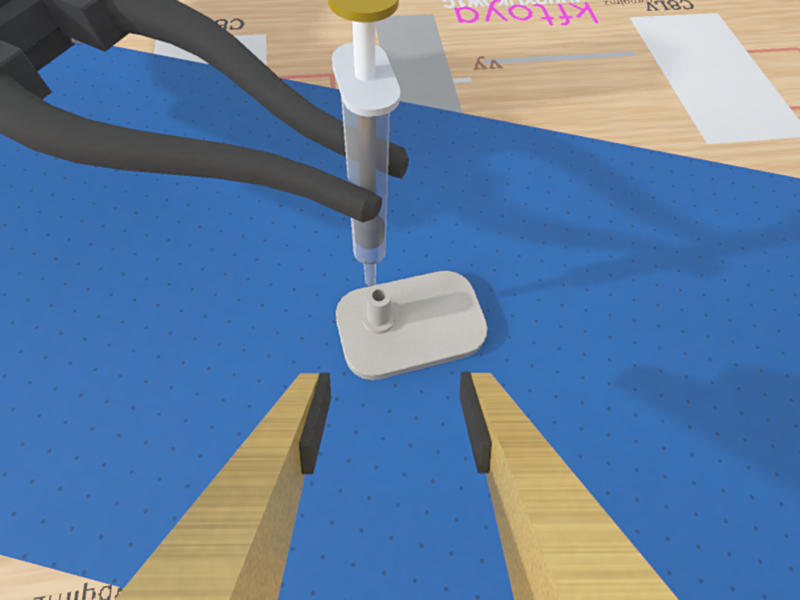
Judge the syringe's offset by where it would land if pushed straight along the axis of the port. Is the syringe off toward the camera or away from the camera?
away from the camera
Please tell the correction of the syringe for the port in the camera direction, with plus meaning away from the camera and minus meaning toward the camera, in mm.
-2.0 mm
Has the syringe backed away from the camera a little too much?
Yes
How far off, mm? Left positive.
2.9 mm
